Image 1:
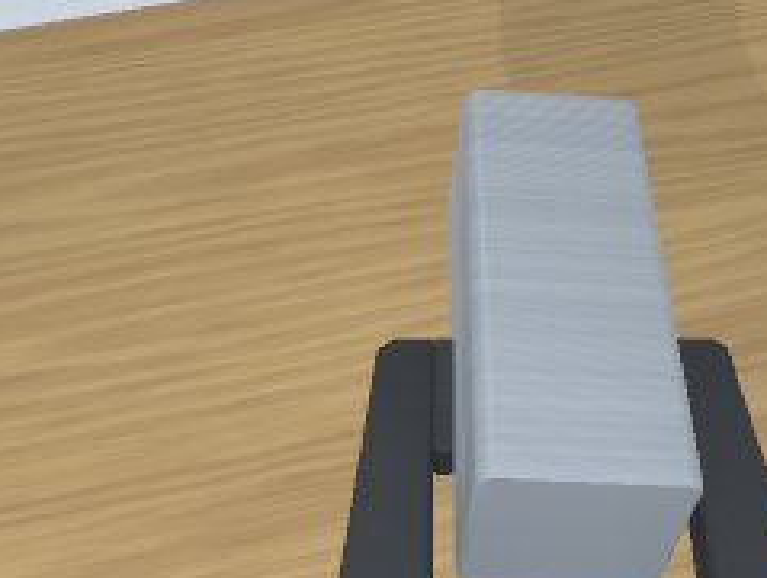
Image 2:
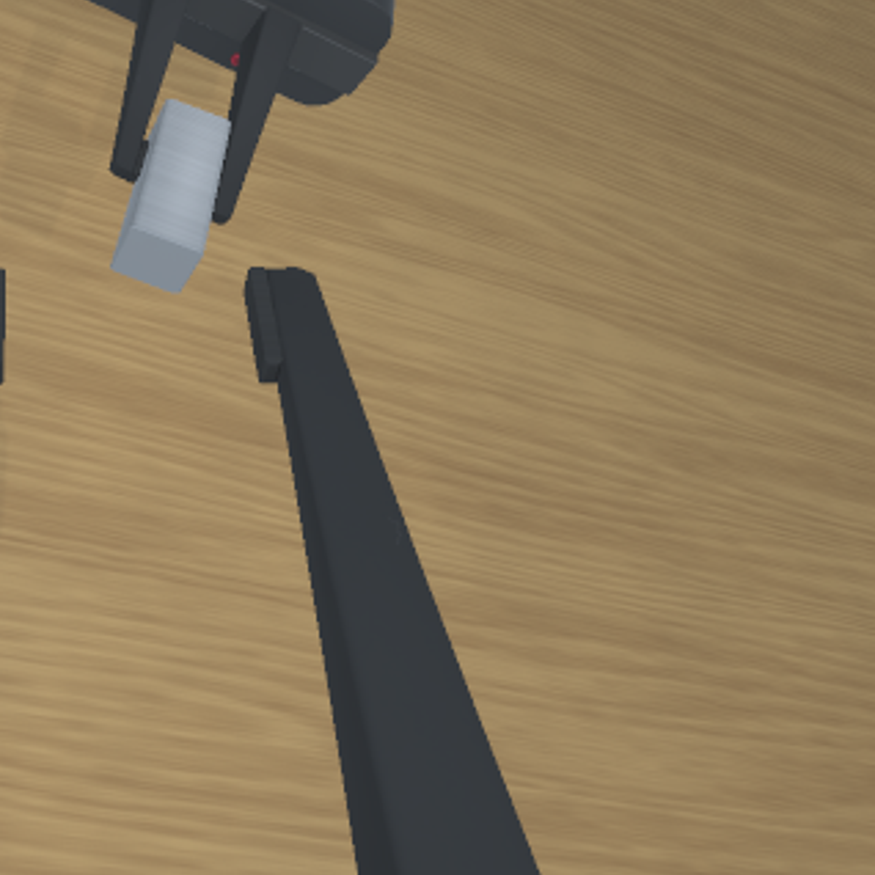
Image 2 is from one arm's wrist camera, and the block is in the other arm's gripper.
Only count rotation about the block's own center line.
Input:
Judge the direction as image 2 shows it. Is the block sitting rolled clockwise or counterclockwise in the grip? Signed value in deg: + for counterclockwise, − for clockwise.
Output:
6
